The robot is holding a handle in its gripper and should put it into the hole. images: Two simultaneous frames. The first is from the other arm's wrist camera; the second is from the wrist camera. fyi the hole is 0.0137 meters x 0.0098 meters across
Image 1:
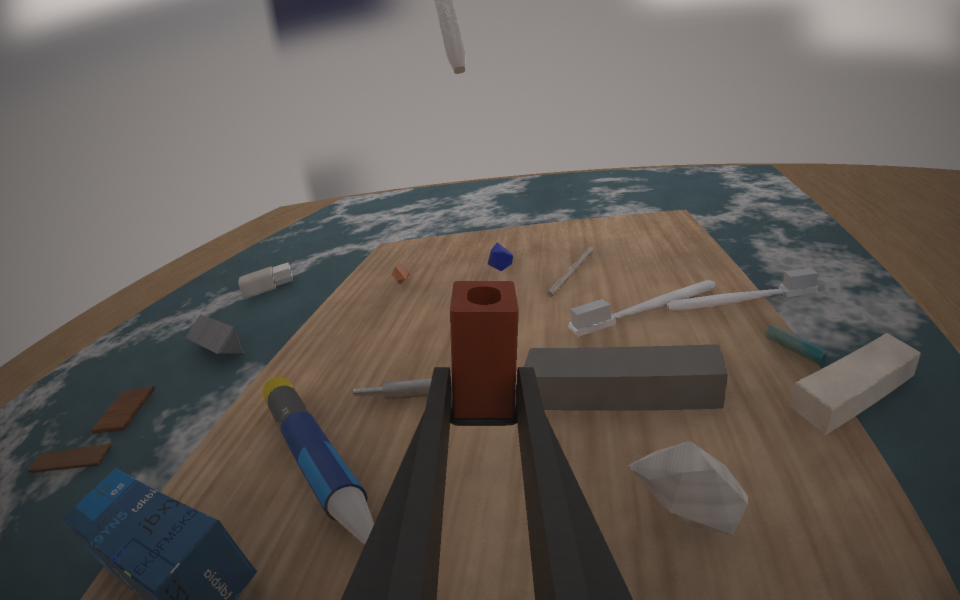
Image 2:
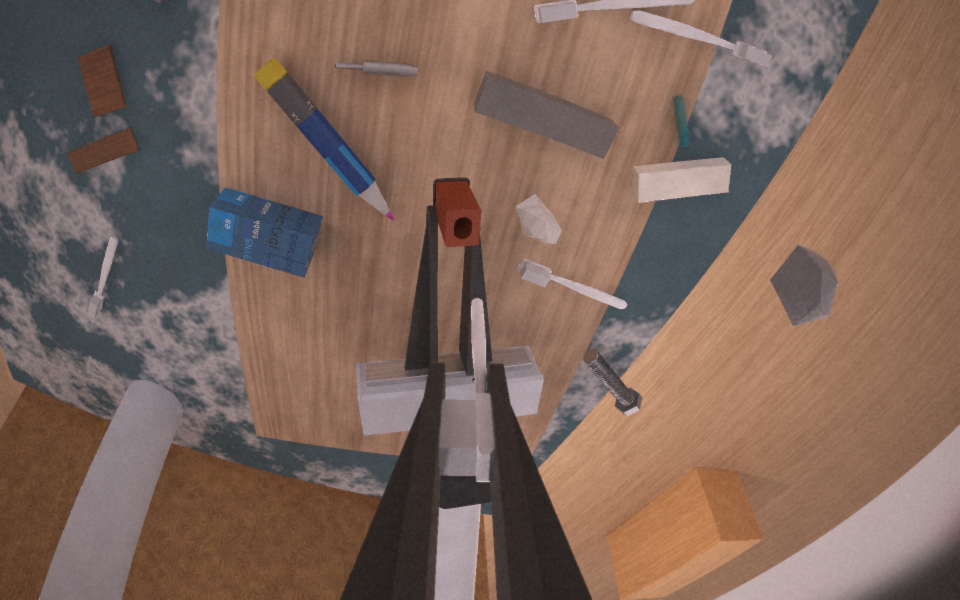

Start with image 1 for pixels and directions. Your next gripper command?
Swing the handle's tail end 12 degrees right and 17 degrees to the near side, pivoting on its leading end. Move the handle 6.4 mm right. Then slide it straight in.
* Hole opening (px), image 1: (484,295)
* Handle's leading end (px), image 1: (459,70)
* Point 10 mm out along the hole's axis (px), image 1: (484,262)
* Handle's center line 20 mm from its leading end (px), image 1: (444,5)
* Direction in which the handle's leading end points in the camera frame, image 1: [0.21, 0.97, 0.11]
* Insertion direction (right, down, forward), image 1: [0.00, 0.92, 0.40]
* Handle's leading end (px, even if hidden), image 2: (476,304)
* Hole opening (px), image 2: (463,228)
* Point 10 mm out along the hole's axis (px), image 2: (466,237)
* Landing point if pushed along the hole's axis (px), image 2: (451,230)
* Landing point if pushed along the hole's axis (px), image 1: (461,296)
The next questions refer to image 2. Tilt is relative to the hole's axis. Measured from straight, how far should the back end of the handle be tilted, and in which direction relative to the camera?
20°, away from the camera
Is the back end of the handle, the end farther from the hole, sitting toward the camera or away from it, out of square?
Toward the camera
